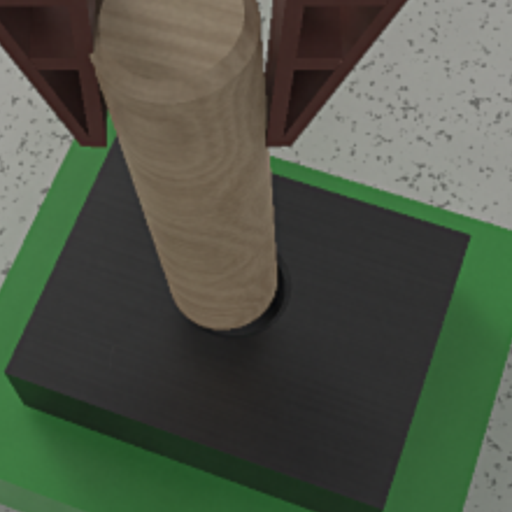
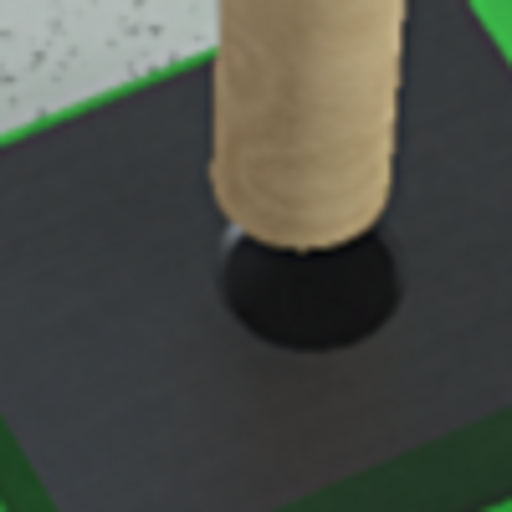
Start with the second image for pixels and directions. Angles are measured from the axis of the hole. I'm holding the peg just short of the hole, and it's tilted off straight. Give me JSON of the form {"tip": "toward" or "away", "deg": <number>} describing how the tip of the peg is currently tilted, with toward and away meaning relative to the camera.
{"tip": "toward", "deg": 5.2}

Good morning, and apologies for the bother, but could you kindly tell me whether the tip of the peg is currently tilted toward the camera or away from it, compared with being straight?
Toward

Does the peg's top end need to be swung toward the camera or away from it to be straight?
The top end needs to be swung toward the camera.

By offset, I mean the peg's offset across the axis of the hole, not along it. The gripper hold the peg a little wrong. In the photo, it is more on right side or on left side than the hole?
Left side

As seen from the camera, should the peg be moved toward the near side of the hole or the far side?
near
